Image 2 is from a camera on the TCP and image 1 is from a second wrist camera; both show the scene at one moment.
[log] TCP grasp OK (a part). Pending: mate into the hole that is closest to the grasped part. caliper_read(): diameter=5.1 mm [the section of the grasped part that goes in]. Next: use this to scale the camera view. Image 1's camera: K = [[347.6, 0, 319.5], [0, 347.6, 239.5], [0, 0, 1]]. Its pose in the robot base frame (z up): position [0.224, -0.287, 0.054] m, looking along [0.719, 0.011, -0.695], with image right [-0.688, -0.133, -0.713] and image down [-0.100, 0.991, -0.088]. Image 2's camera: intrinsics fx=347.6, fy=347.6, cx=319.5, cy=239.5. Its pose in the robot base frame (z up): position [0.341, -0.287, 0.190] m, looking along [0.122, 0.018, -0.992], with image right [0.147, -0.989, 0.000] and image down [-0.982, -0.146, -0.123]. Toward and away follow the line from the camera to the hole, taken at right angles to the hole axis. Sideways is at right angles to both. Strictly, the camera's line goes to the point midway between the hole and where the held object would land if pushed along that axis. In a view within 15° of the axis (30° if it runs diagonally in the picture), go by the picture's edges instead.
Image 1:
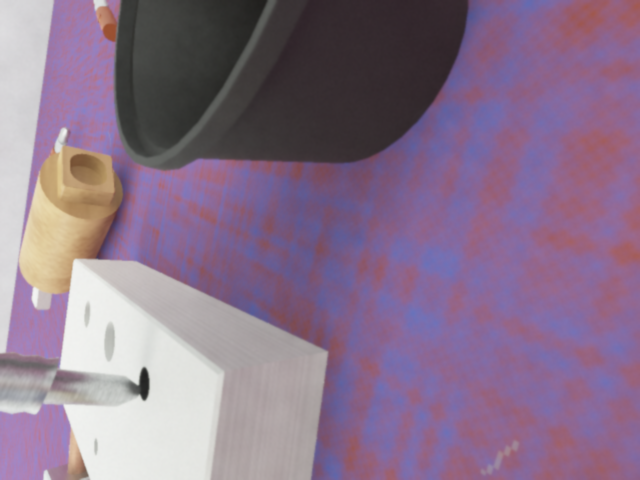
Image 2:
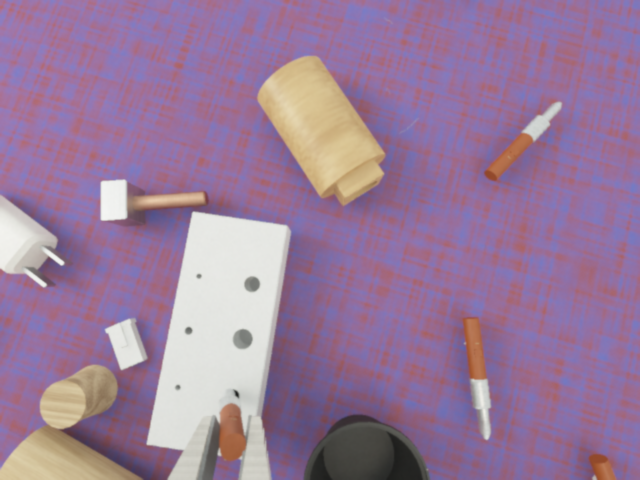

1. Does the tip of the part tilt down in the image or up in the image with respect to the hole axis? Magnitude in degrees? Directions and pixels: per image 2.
Down, 1°
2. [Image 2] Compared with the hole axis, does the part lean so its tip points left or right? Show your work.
Tip at [228, 392]
50 mm back along its center line: [232, 441]
If it were straight, that would be at [183, 446]
The difference has a component of 46.6 px right
At about 3.4 px/mm, that's 46.6 / 3.4 = 13.7 mm
Its rear end leans asin(13.7 / 50) = 16° that way, so its tip points left
Final answer: Left
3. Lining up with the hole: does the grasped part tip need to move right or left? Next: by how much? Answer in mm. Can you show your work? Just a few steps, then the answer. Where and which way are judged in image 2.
Tip at [228, 392], hole at [232, 396]
Gap along the axis ≈ 0.4 mm
Pushed straight in, it lands at [228, 392]
Its miss has a component of 4.1 px left
Scale that way ≈ 2.3 px/mm
Offset = 4.1 / 2.3 = 1.8 mm
Final answer: Right, 1.8 mm
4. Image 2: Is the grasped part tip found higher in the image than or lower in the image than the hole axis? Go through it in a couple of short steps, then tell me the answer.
Tip at [228, 392], hole at [232, 396]
Gap along the axis ≈ 0.4 mm
Pushed straight in, it lands at [228, 392]
Its miss has a component of 3.8 px up in the image
Scale that way ≈ 2.41 px/mm
Offset = 3.8 / 2.41 = 1.6 mm
Final answer: Higher
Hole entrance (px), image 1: [144, 383]
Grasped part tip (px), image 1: [137, 392]
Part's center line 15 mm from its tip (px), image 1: [37, 384]
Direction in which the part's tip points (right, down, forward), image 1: [0.69, 0.36, 0.63]
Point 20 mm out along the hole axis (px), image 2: [219, 413]
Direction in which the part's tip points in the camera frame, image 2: [-0.27, 0.13, 0.95]
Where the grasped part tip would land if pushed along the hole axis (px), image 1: [140, 391]
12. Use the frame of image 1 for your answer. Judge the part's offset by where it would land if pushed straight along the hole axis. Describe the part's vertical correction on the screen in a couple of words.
Move it up
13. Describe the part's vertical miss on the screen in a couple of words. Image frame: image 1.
Too far down
